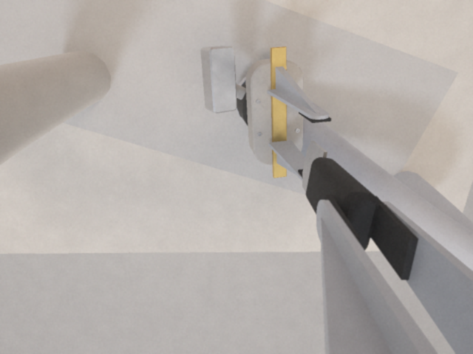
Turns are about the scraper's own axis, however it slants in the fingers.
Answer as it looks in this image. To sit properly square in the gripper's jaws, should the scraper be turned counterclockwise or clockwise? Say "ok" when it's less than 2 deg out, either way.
counterclockwise
